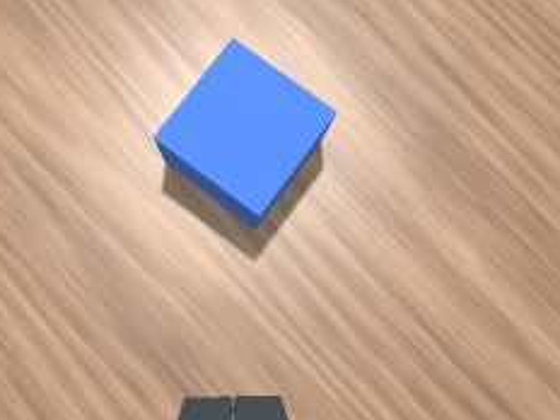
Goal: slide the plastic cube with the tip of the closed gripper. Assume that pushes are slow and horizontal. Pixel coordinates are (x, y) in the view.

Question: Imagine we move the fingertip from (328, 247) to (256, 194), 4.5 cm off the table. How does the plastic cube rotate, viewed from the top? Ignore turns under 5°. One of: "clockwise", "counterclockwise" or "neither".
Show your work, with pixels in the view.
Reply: In the view, it goes mostly left.
The center of mass is at (244, 139). Projected to the push's height, it's at (245, 129).
The push's line passes below the center of mass.
Pushing left, below the center of mass, turns it clockwise.
Answer: clockwise
